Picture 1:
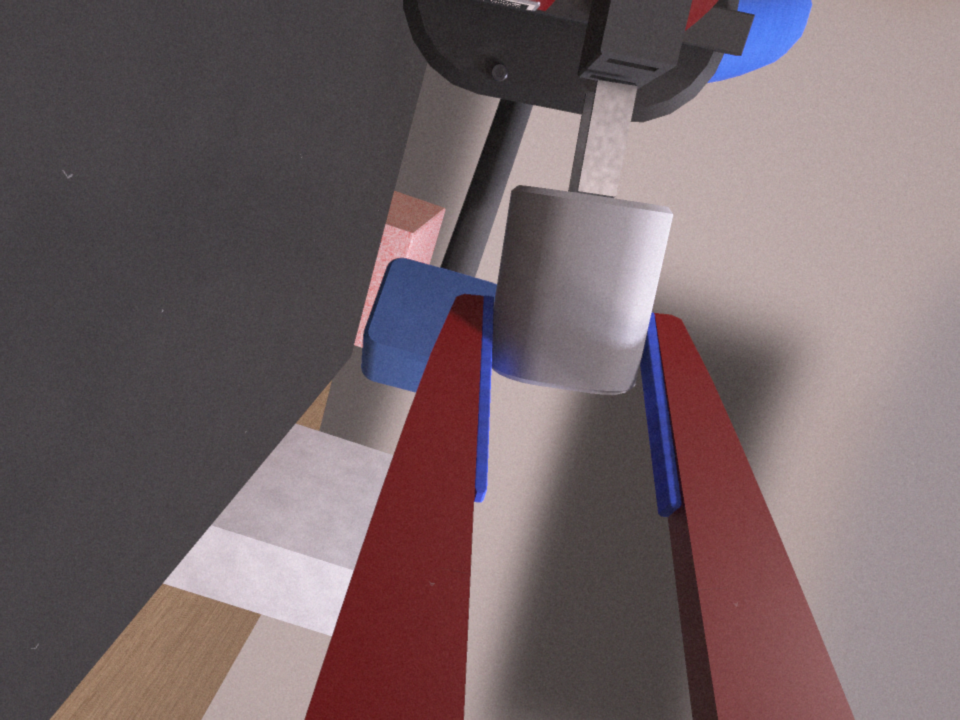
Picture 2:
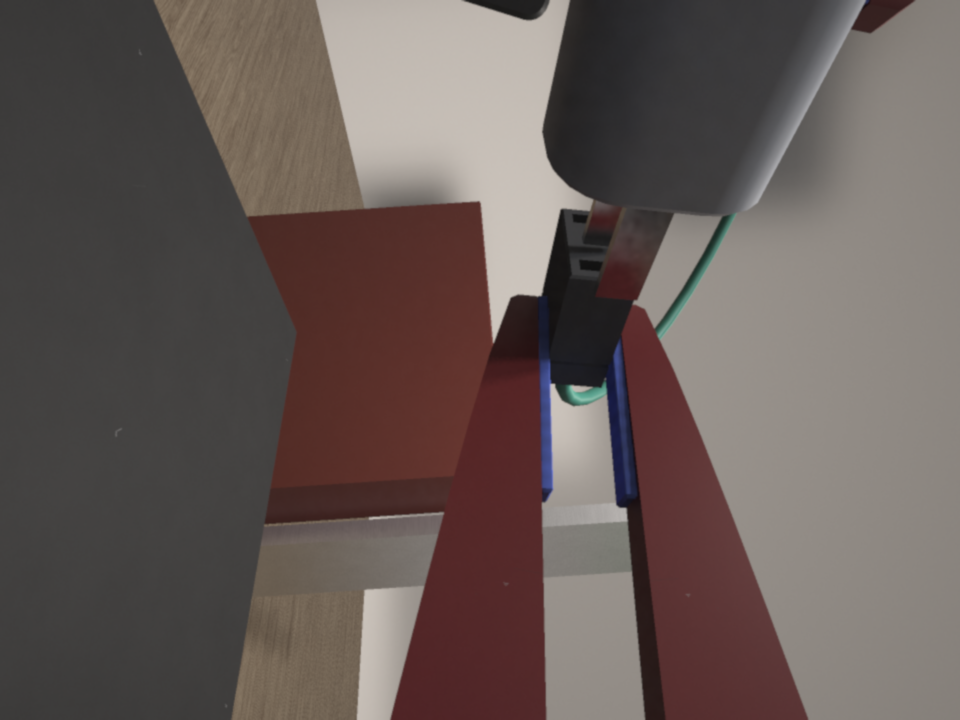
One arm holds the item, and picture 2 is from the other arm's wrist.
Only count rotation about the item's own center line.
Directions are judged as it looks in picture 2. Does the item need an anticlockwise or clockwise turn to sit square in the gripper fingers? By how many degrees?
clockwise, 4 degrees

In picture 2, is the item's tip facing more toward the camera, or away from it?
away

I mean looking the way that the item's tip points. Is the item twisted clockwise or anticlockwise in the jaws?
anticlockwise

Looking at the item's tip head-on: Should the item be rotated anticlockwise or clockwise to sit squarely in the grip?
anticlockwise

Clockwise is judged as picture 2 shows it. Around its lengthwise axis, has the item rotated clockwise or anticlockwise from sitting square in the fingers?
anticlockwise
